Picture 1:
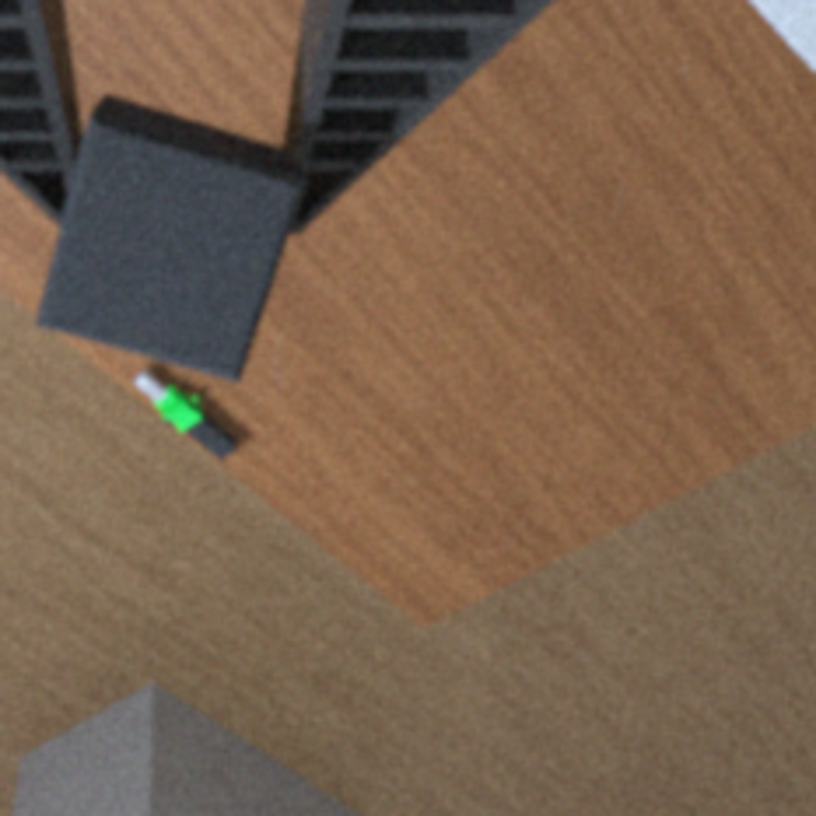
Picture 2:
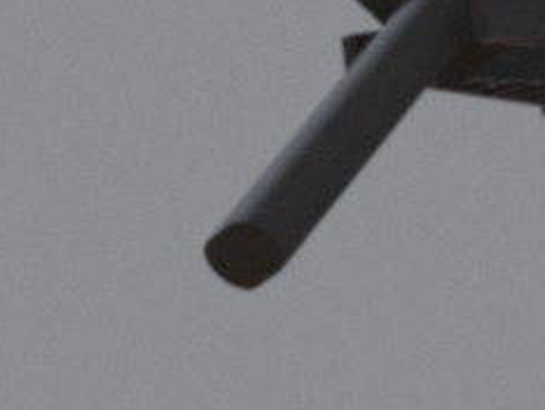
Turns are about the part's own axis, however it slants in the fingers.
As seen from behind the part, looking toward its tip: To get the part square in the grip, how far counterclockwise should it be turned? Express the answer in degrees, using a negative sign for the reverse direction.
16.6
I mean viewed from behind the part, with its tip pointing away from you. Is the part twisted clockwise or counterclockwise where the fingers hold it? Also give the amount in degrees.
16.6 deg clockwise
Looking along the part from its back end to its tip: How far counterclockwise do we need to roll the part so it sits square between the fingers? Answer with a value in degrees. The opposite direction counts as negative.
16.6
